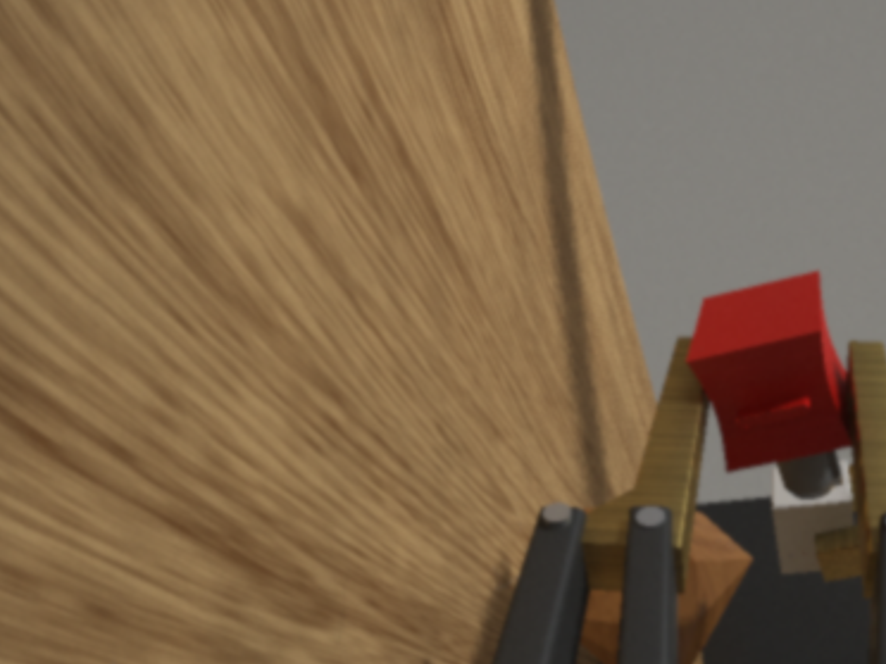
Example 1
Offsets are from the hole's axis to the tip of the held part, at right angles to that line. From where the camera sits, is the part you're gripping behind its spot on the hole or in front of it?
In front
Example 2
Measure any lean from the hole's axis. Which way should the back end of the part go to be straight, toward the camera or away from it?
Toward the camera, by 6°.
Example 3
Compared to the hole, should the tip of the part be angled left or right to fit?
Left.
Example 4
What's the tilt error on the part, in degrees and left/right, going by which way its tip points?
9° right
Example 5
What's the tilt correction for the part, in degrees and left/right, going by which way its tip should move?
9° left
